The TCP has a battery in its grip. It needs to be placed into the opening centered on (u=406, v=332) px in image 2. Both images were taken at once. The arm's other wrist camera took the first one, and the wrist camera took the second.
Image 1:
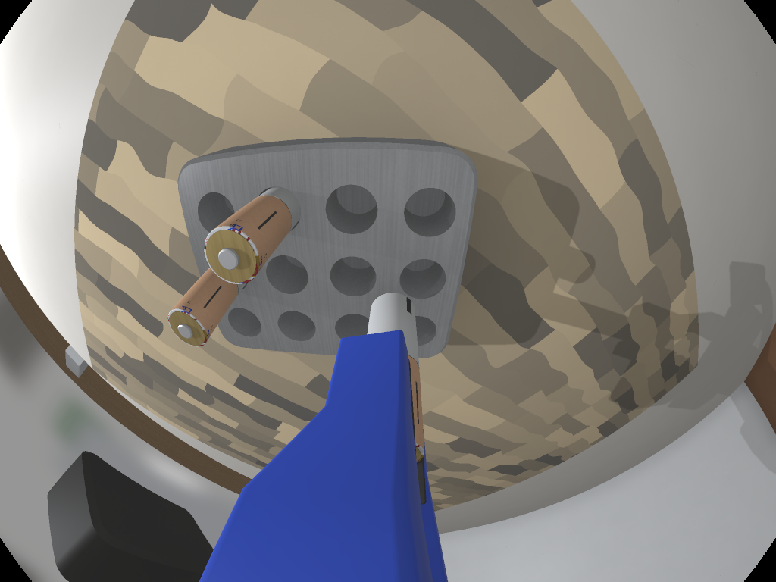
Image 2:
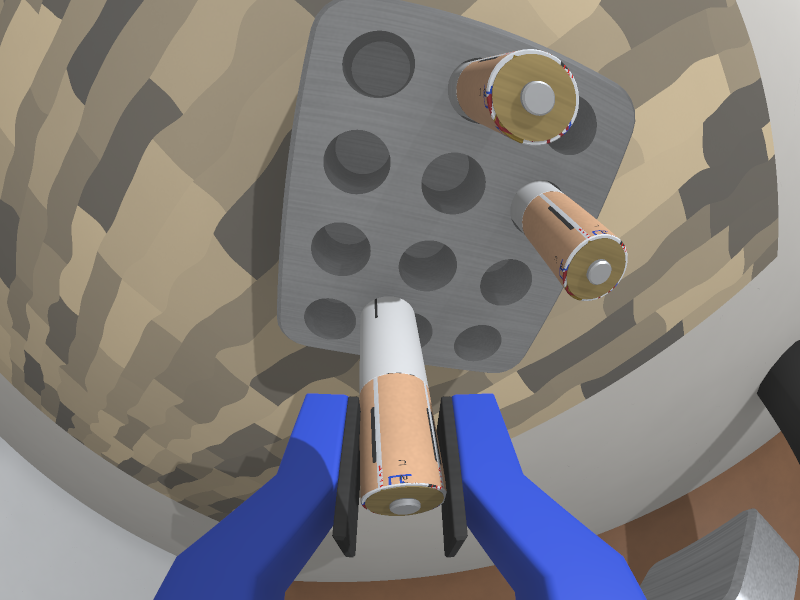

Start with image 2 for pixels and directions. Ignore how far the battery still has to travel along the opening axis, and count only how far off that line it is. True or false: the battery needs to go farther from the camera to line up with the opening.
True

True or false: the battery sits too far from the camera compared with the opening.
False

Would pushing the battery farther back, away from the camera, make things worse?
No

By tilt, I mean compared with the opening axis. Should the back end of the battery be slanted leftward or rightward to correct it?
It should be slanted leftward.

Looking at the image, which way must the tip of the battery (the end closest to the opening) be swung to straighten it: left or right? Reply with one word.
right

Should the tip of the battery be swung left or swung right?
It should be swung right.

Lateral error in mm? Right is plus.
-5.2 mm

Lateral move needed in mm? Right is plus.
5.2 mm
